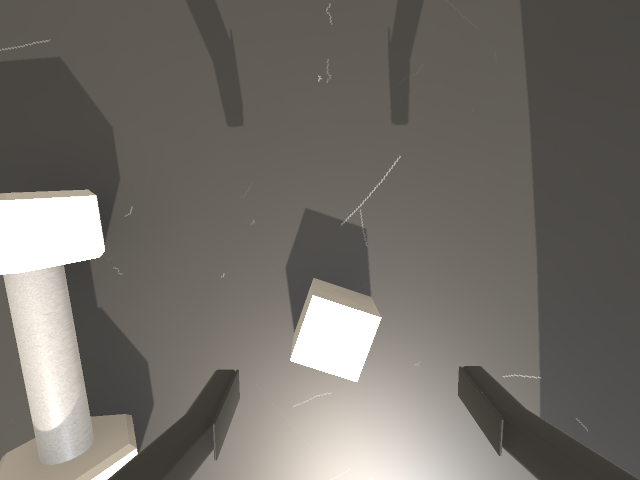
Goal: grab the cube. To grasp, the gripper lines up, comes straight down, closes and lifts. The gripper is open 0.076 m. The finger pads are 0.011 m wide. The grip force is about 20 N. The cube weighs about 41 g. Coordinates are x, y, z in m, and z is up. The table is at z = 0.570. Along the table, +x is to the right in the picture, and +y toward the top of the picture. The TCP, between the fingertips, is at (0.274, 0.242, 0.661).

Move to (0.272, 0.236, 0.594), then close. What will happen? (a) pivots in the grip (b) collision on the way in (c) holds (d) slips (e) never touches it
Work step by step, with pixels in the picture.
Open fingertips: (262, 328) and (406, 326)
Their height above the table: 0.024 m
Way in: clear.
The fingers overlap it by 0.012 m from their tips.
Width at the pads: 0.041 m
Once gripped, the pads press on it about 20° from head-on.
Weight: about 41 g
Center of mass: (333, 326), 0.002 m horizontally from the middle of where it's gripped
The pads can hold that.
Answer: c

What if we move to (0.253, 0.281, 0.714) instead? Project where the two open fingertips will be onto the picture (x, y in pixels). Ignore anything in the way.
(68, 334) and (464, 329)

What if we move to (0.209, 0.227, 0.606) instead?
(132, 355) and (285, 353)
